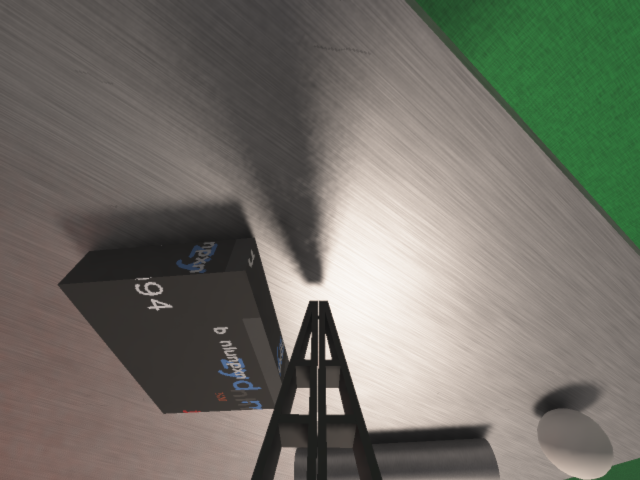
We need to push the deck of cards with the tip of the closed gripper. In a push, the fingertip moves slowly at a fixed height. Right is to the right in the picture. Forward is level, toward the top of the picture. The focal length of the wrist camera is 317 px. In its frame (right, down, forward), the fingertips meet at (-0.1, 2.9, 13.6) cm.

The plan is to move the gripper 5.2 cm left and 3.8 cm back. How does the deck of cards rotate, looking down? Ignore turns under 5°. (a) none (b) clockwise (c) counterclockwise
b

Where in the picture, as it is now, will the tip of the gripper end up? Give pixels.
(214, 359)

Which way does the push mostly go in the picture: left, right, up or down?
left

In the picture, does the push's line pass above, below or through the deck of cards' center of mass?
Below it
